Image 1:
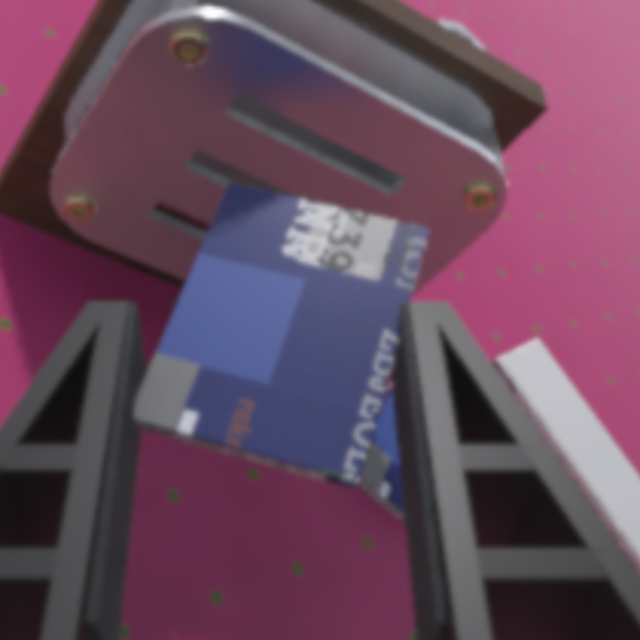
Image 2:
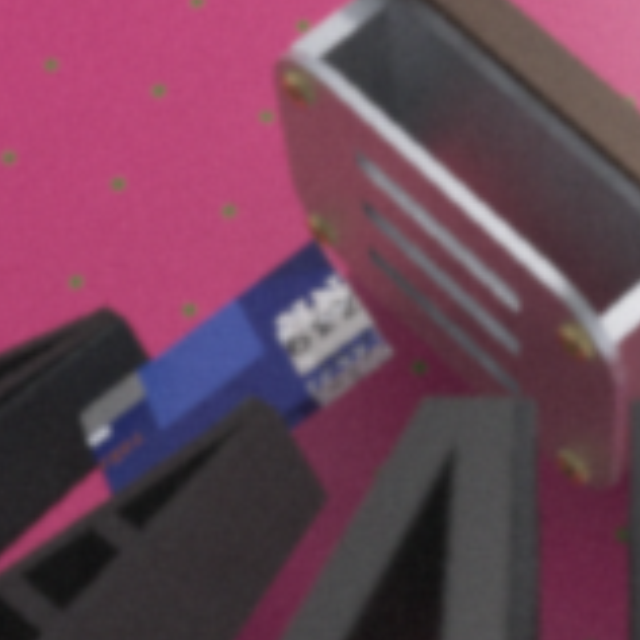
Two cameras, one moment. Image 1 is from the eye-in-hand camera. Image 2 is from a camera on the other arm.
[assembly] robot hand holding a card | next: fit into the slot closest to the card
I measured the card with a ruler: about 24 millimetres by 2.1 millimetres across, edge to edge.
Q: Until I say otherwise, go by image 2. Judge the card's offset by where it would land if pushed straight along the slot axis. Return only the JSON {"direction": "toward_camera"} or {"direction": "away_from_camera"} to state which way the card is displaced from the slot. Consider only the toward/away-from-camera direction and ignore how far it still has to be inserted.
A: {"direction": "toward_camera"}

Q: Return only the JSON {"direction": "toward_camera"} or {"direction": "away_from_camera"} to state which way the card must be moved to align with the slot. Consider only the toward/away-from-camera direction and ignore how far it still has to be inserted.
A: {"direction": "away_from_camera"}

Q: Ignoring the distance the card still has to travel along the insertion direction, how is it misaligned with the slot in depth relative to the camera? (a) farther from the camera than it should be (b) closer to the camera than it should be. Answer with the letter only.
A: b

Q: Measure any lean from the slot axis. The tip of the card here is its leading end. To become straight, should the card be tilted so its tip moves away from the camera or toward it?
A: It should be tilted so its tip moves away from the camera.

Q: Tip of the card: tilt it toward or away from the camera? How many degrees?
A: Away, 19°
